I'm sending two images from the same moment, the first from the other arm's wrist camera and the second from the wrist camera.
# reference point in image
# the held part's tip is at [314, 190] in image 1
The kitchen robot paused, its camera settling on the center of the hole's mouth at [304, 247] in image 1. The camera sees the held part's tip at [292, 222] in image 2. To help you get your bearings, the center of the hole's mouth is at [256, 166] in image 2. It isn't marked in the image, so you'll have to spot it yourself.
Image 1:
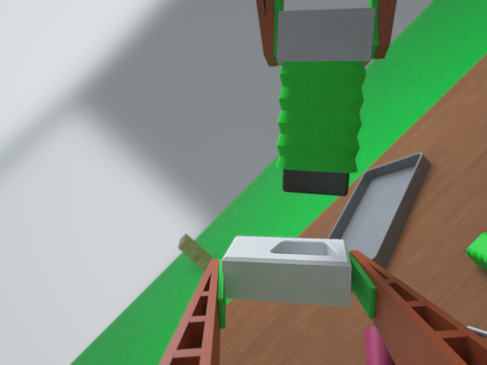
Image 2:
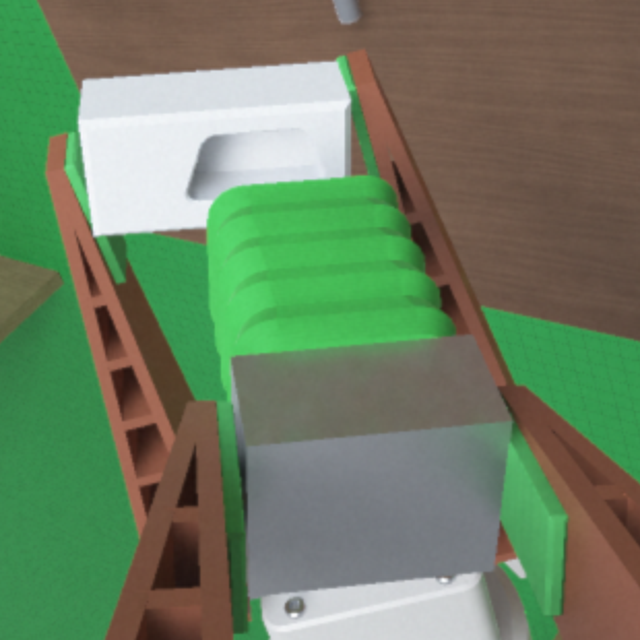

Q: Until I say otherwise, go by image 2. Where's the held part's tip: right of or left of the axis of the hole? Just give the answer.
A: right
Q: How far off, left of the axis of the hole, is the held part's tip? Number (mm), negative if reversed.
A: -4
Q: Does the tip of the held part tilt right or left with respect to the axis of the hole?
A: left
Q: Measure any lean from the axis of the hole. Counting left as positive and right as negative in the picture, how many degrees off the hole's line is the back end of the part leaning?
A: -3°
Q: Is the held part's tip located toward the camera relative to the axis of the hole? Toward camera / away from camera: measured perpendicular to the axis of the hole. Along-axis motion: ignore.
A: yes
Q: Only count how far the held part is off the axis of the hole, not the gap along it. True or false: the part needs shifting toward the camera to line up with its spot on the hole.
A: False
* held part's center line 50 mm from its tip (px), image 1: [324, 46]
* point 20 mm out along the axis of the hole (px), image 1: [303, 196]
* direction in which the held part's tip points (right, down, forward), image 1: [-0.02, 0.98, 0.22]
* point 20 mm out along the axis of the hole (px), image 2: [266, 232]
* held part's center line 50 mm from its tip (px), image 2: [359, 454]
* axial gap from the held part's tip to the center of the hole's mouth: 21 mm
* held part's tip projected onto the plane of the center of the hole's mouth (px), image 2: [279, 152]
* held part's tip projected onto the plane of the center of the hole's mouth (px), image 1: [314, 245]
